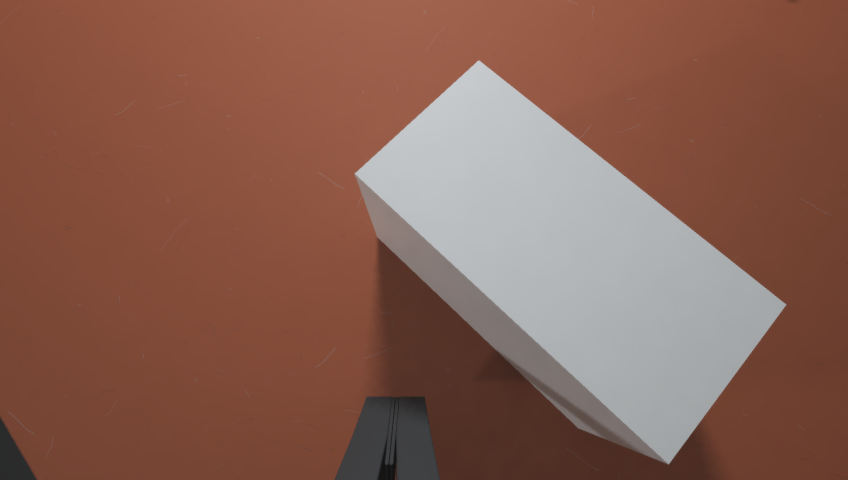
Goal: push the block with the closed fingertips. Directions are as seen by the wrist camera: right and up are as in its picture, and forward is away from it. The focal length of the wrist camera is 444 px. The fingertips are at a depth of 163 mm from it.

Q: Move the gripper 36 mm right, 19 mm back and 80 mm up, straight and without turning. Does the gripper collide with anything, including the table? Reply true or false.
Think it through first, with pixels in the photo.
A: Path of the gripper's tip: (395, 409) to (503, 186)
Height above the table: 25 mm to 65 mm
After 40 mm, a finger hits the block at (471, 301).
Answer: true
